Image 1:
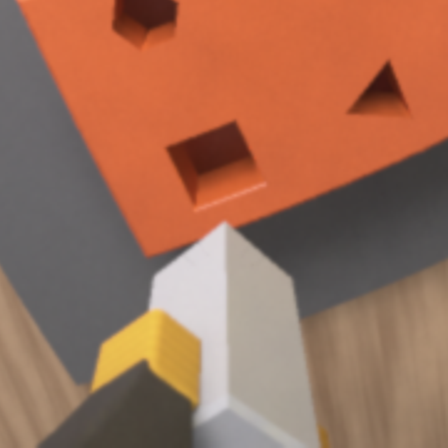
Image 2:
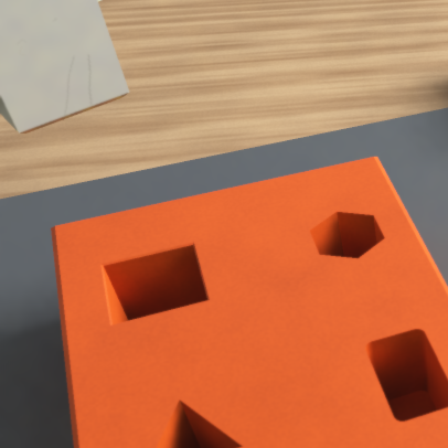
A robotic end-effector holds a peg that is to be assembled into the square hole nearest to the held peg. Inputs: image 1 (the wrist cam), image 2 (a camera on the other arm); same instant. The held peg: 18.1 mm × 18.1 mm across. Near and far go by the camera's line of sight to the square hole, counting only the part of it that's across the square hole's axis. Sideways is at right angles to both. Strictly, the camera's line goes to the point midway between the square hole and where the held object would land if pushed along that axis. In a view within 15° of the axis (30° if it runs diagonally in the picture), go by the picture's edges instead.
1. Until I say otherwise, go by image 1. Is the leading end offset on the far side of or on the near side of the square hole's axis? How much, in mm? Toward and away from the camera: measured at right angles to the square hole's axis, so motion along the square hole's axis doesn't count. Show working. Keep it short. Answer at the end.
Image 1: leading end at [223, 275], square hole at [215, 166]
Image 2: leading end at [54, 94], square hole at [154, 281]
Let g be the gap along the axis, d the offset away from image 1's camera, and s the offset to the right in image 1
s ≈ 1.5 mm
In image 1 it looks 21.5 mm out along the axis: 0.41 g + 0.91 d - 0.01 s = 21.5
In image 2 it looks 34.2 mm out along the axis: 0.76 g + 0.32 d - 0.57 s = 34.2
Solving: g = 44.6 mm, d = 3.5 mm
=> Far side, 3.5 mm
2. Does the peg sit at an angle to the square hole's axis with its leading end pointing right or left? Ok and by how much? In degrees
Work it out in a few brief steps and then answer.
Leading end at [223, 275]
30 mm back along its center line: [224, 373]
If it were straight, that would be at [224, 373]
The difference has a component of 0.0 px left
At about 6.55 px/mm, that's 0.0 / 6.55 = 0.0 mm
Its back end leans asin(0.0 / 30) = 0° that way
=> 0°
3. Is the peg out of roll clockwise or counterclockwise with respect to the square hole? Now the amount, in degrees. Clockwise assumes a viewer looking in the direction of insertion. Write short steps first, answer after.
Across its leading end, its midline runs from [192, 298] to [254, 251]
Matched to the square hole, that would run from [184, 288] to [262, 261]
So it's rolled about 20° counterclockwise
=> Counterclockwise, 20°
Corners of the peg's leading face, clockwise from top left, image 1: [163, 273], [224, 226], [282, 275], [221, 321]
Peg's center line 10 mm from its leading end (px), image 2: [30, 38]
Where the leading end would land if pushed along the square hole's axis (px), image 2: [136, 286]
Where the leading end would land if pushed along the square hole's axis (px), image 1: [222, 178]
